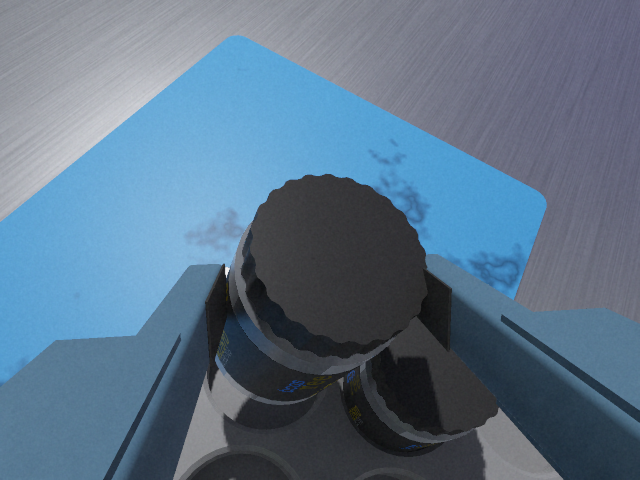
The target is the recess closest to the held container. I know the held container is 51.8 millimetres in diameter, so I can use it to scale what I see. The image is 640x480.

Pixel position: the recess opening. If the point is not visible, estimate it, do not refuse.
(267,364)

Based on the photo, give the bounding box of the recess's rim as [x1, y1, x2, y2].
[206, 308, 326, 428]

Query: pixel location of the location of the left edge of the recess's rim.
(206,362)

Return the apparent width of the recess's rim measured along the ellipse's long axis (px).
121

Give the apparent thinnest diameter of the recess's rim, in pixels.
118

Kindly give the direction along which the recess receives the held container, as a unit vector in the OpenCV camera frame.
[-0.16, 0.49, 0.85]

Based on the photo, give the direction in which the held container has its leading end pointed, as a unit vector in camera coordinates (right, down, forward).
[-0.32, 0.49, 0.81]

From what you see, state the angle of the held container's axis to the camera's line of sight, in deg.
23.0

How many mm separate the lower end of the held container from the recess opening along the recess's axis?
Can't tell exactly when looking along the axis: roughly 23 to 45 mm. A side view would settle it.

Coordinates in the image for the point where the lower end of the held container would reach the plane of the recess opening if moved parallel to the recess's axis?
(272,359)

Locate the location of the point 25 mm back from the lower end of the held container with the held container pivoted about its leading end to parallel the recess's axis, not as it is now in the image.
(283,311)

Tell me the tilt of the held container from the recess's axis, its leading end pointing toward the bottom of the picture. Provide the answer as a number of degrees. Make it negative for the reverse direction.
0.9

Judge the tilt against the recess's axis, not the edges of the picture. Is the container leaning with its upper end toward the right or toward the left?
Its upper end is leaning toward the right.

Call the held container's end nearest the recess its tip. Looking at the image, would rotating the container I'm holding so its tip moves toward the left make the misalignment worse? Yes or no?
Yes

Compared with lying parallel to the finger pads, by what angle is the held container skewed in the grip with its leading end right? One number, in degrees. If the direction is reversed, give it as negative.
-15.4

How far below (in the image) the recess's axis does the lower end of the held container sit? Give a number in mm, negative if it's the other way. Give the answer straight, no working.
-3

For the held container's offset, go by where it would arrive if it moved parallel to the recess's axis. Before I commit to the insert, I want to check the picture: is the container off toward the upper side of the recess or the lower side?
It's off toward the upper side in the picture.

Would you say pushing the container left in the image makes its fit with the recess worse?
No

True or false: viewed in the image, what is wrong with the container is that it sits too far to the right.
True
